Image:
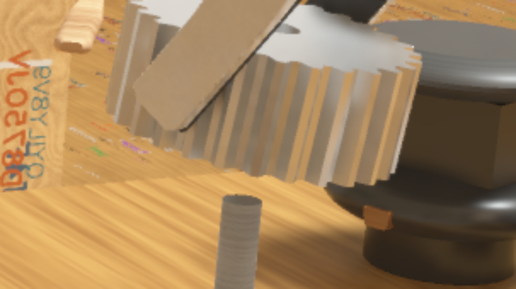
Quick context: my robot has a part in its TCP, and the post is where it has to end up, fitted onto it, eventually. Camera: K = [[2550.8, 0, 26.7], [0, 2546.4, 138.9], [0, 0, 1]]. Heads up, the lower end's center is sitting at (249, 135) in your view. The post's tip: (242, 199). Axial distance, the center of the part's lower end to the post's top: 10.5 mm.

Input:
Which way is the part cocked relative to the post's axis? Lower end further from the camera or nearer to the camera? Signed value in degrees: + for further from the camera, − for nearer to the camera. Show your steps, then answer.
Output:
If it were straight, the part would be seen about 76° from end-on
It's seen about 75° from end-on
Its top leans 76 - 75 = 1° nearer to the camera, so its lower end points further from the camera
=> +1

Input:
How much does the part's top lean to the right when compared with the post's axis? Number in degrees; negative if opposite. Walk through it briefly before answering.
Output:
Lower end at (249, 135)
10 mm back along its center line: (262, 82)
If it were straight, that would be at (254, 80)
The difference has a component of 7.6 px to the right
At about 5.71 px/mm, that's 7.6 / 5.71 = 1.3 mm
Its top leans asin(1.3 / 10) = 7° that way, so its lower end points to the left
=> +7

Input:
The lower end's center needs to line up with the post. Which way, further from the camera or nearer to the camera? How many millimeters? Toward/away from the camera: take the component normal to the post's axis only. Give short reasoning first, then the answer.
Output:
Lower end at (249, 135), post at (242, 199)
Gap along the axis ≈ 10.5 mm
Pushed straight on, it lands at (244, 192)
Its miss has a component of 8.0 px further from the camera
Scale that way ≈ 1.52 px/mm
Offset = 8.0 / 1.52 = 5.3 mm
=> nearer, 5.3 mm
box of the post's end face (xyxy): [222, 194, 262, 205]
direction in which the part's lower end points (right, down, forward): [-0.20, 0.94, 0.27]
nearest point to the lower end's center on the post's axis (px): (247, 142)
